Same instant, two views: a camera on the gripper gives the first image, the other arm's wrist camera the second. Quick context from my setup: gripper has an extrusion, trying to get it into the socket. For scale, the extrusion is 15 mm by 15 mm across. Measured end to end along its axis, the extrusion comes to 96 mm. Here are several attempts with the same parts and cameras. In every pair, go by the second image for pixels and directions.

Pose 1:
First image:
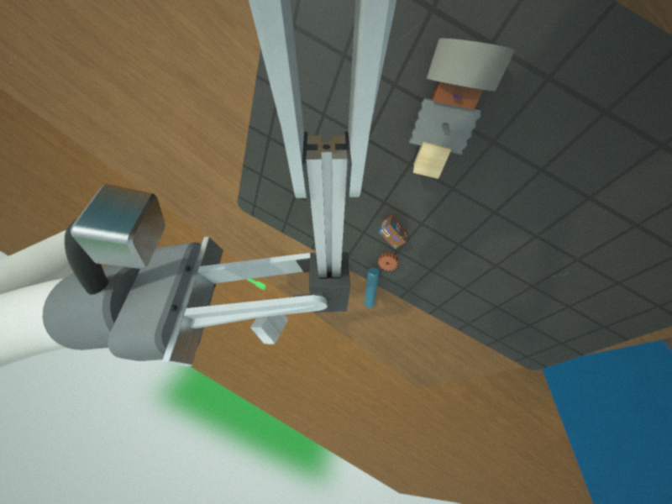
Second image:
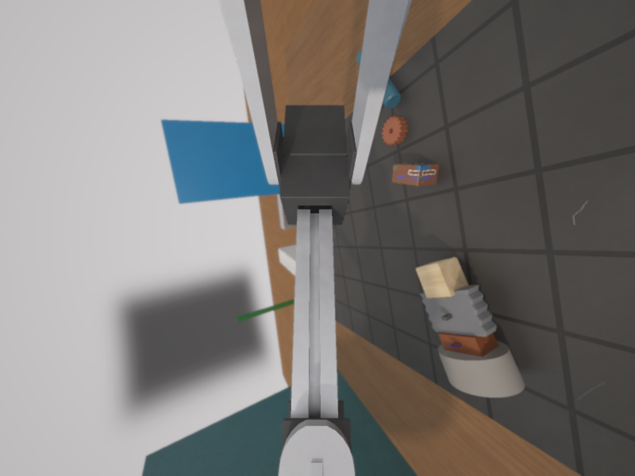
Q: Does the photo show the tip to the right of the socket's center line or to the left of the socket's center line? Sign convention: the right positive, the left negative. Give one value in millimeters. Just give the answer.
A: -0.1

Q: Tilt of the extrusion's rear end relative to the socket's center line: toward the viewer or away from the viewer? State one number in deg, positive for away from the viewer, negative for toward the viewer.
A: 0

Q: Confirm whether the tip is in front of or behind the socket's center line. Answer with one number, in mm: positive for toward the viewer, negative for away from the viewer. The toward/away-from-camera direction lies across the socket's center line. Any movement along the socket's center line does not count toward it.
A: -0.1

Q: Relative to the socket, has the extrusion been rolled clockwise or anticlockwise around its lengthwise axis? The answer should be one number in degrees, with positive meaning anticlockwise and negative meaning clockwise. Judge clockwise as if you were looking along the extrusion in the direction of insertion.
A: 0

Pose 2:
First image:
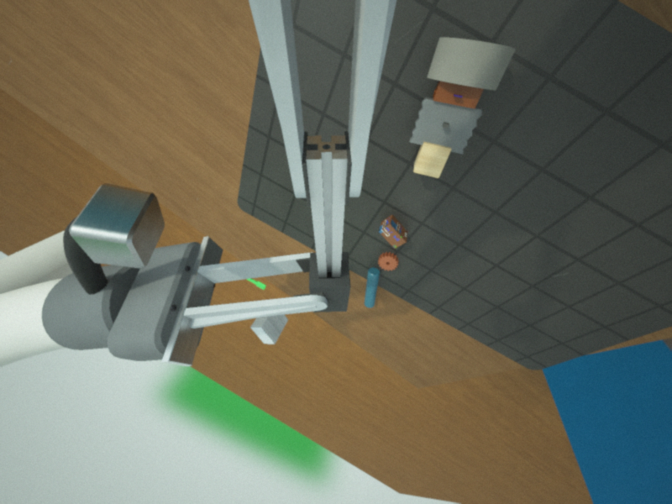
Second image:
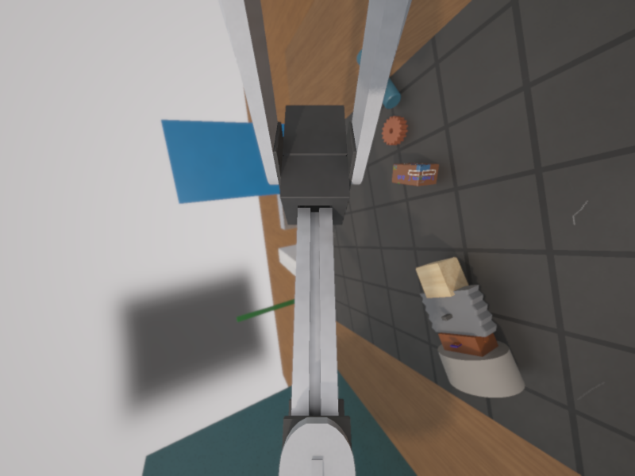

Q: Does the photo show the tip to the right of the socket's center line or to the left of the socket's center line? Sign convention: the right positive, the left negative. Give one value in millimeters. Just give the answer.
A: 0.0

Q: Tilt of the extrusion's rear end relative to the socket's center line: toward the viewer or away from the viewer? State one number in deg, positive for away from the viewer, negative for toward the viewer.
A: 0

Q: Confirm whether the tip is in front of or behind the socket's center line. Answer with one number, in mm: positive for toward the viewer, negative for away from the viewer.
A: 0.0

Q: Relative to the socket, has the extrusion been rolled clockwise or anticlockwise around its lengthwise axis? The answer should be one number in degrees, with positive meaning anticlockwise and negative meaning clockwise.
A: 0
